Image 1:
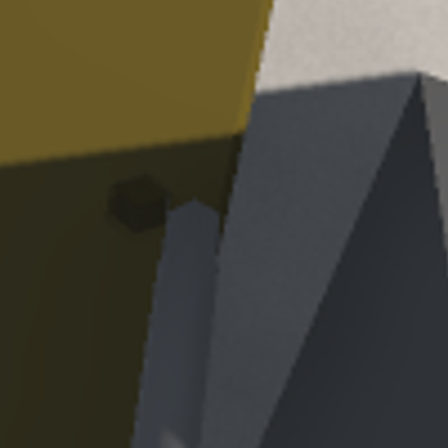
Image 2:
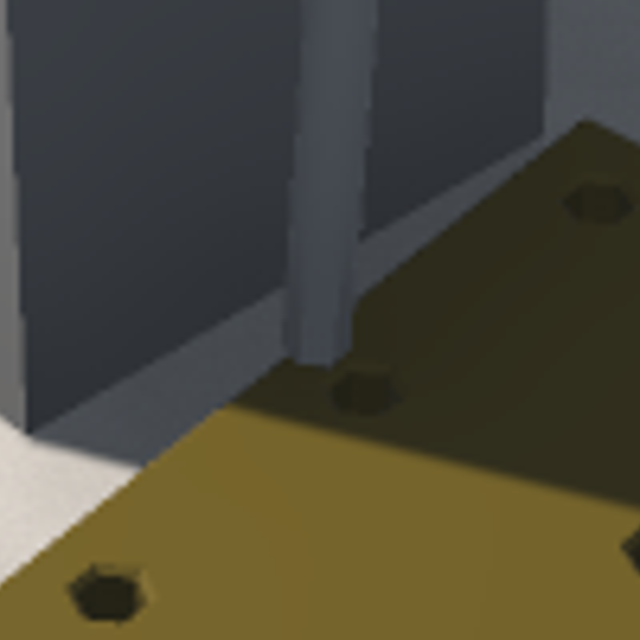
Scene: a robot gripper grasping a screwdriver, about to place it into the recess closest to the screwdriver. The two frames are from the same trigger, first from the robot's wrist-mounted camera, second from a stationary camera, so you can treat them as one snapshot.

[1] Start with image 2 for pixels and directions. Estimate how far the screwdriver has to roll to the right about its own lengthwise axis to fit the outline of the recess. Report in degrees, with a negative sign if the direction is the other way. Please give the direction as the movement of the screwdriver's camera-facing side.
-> -10

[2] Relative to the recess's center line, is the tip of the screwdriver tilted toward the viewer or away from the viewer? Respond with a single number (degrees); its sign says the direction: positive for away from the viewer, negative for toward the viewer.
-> -1

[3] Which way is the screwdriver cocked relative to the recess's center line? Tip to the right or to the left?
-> Left

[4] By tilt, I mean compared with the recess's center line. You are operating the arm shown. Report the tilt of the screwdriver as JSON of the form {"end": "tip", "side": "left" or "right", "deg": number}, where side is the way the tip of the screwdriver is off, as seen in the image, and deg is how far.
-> {"end": "tip", "side": "left", "deg": 3}

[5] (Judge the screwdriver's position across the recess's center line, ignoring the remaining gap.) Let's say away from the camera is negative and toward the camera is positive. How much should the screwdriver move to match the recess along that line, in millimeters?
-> +3.8 mm

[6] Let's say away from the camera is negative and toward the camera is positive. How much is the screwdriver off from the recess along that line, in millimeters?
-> -3.8 mm
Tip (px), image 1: [193, 225]
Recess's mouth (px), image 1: [141, 208]
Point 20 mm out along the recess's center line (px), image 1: [135, 293]
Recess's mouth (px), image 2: [363, 388]
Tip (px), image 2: [315, 349]
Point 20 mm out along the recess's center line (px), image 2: [364, 219]
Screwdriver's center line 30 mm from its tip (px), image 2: [334, 91]
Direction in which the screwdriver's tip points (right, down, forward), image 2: [-0.08, 0.73, 0.67]
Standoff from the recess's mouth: 0.0013 m
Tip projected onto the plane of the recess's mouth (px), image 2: [315, 360]
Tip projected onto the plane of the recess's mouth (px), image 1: [194, 219]
